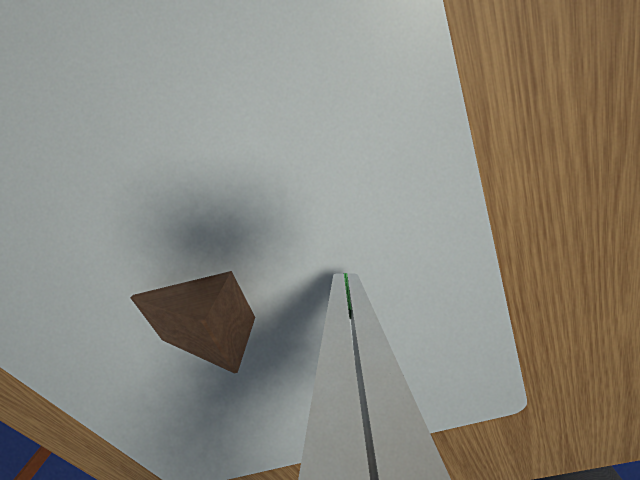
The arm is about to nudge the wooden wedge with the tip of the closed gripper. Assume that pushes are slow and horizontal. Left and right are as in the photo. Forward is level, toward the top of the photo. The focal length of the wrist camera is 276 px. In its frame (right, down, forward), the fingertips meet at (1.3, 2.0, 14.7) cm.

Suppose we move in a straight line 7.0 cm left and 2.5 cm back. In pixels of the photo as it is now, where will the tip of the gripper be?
(221, 311)

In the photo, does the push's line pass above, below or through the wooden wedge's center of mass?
Through it

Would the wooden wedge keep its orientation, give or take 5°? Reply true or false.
true

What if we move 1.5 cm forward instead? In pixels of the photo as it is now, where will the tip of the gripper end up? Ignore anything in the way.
(346, 253)

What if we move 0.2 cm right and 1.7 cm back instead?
(347, 302)
